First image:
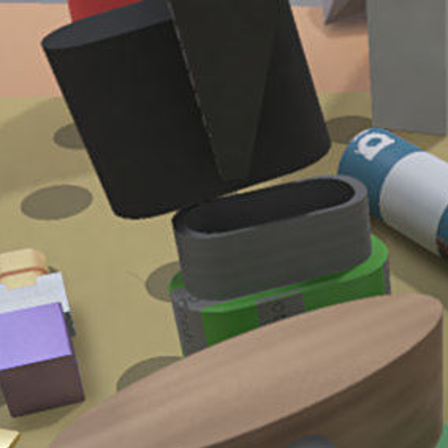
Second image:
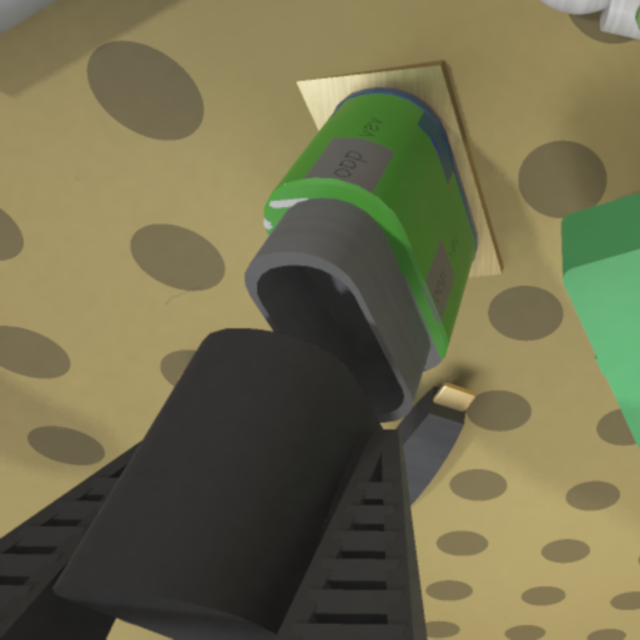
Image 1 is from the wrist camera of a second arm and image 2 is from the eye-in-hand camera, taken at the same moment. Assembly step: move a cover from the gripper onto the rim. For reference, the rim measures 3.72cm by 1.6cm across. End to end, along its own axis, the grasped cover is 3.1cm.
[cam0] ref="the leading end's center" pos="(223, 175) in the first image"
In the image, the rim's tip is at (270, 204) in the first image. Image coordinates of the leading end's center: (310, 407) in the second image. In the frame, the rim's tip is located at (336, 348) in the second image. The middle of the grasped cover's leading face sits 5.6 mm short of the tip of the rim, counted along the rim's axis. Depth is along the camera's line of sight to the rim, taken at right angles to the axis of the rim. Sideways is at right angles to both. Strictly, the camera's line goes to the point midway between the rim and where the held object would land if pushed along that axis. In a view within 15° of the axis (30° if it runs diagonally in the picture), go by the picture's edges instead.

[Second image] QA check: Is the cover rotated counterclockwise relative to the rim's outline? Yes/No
No
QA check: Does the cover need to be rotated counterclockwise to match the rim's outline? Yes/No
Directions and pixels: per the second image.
Yes
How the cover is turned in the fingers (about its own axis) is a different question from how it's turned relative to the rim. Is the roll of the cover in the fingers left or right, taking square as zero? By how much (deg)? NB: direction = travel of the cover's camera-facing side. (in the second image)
Left, 1°
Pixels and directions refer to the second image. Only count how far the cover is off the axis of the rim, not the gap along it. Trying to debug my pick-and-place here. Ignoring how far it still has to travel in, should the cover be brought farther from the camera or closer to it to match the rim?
Closer
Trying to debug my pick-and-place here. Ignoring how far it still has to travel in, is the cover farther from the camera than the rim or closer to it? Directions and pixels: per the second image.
Farther
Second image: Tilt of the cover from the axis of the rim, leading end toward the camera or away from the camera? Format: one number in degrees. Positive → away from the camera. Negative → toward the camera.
-10
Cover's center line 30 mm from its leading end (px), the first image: (165, 15)
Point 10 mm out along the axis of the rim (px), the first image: (263, 154)
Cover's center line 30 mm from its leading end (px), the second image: (217, 620)
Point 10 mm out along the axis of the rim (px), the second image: (312, 400)
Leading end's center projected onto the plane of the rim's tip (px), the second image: (323, 380)
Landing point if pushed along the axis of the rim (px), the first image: (228, 202)
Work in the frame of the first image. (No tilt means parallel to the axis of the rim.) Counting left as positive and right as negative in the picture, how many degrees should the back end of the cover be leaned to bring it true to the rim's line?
-10°
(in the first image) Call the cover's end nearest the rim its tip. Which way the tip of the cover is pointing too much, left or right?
It points too much to the right.
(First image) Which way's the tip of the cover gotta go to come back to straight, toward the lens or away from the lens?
Away
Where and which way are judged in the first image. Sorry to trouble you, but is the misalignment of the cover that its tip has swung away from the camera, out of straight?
No
